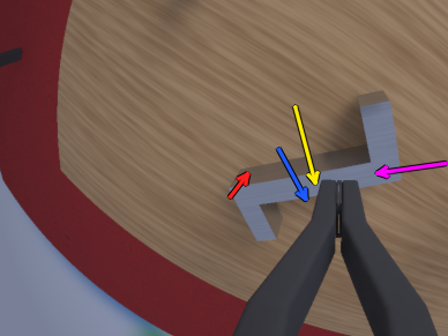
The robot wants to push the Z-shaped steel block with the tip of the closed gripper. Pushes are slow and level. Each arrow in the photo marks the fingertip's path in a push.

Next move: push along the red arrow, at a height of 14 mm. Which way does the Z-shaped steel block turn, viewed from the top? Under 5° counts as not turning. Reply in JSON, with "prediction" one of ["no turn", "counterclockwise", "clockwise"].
{"prediction": "clockwise"}
